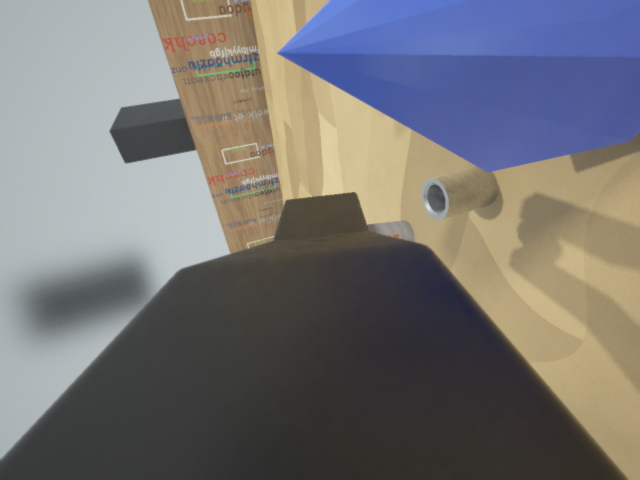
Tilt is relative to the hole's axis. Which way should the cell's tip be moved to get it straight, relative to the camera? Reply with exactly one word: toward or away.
toward
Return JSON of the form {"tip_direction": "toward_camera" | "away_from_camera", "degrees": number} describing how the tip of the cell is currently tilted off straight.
{"tip_direction": "away_from_camera", "degrees": 4}
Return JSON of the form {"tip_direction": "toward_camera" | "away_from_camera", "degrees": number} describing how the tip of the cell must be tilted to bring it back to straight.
{"tip_direction": "toward_camera", "degrees": 4}
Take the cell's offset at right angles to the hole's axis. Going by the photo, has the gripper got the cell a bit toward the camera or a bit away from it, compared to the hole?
A bit toward the camera, 14.8 mm.
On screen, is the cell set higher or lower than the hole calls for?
lower
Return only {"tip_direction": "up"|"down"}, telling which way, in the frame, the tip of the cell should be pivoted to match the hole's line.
{"tip_direction": "up"}
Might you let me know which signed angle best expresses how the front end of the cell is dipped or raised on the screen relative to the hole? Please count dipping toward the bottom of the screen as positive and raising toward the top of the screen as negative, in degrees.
+8°
